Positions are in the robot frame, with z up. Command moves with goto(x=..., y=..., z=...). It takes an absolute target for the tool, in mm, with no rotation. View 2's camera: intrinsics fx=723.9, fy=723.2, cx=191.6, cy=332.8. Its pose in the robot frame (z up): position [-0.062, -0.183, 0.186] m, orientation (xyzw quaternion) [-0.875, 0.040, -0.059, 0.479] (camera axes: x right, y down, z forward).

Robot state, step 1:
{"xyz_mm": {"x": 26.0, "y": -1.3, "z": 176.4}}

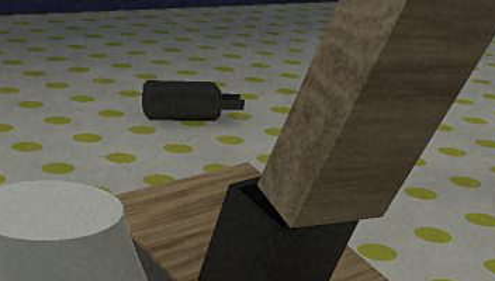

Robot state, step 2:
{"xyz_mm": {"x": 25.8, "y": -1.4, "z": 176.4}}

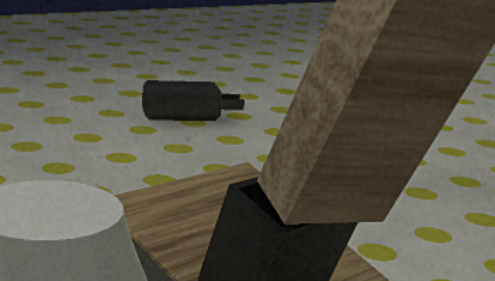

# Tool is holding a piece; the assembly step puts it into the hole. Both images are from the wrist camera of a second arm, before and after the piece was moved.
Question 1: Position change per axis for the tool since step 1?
{"x": -0.2, "y": -0.1, "z": 0.0}
